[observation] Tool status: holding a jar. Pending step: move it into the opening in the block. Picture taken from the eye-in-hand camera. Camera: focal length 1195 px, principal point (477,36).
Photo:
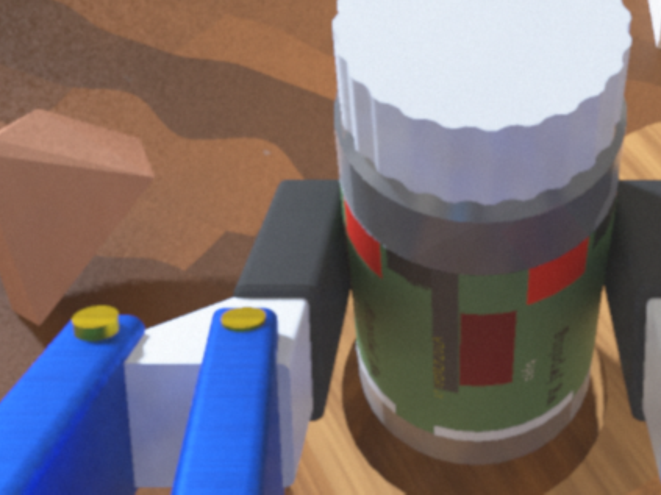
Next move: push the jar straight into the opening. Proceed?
Yes. It's lined up and straight, so slide it straight in.
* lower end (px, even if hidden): (475,362)
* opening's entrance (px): (474,382)
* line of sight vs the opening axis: 30°
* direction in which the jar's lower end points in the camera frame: [-0.01, 0.73, 0.69]
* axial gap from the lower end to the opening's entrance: 4 mm
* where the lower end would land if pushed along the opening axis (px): (475,376)
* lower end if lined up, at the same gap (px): (474,368)
